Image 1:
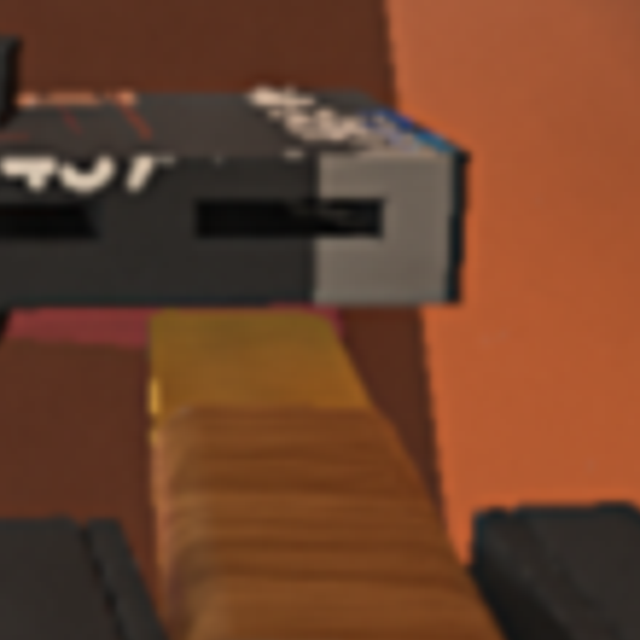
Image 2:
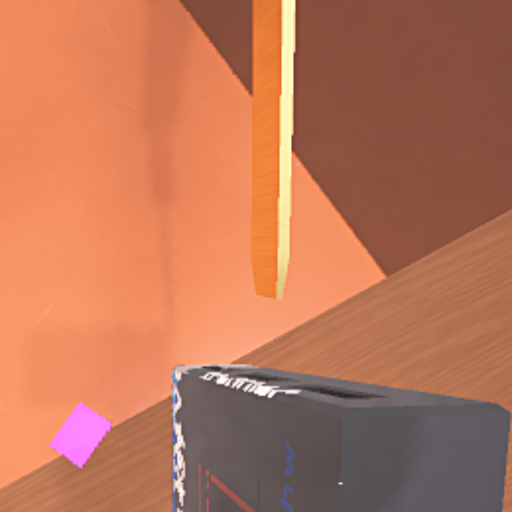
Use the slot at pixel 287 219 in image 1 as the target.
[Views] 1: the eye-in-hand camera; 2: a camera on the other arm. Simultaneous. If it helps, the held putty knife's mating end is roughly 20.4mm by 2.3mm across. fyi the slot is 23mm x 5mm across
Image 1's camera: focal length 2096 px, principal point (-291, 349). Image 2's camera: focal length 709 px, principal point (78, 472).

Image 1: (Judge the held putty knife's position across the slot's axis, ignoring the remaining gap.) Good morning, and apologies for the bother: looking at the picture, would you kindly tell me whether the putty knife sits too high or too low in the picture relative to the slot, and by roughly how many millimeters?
Too low, by 8.8 mm
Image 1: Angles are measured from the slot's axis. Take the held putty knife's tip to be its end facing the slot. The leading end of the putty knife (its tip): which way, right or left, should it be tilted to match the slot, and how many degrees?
Left, 7°
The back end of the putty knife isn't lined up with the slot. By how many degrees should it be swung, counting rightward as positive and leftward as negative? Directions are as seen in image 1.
+7°
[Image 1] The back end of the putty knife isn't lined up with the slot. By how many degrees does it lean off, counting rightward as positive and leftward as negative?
-7°
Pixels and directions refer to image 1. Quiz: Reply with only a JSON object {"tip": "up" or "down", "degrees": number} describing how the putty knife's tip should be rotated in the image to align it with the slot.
{"tip": "up", "degrees": 2}
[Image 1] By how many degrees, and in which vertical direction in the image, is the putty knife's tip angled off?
2° down
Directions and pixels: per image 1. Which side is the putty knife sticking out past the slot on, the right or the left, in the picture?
left
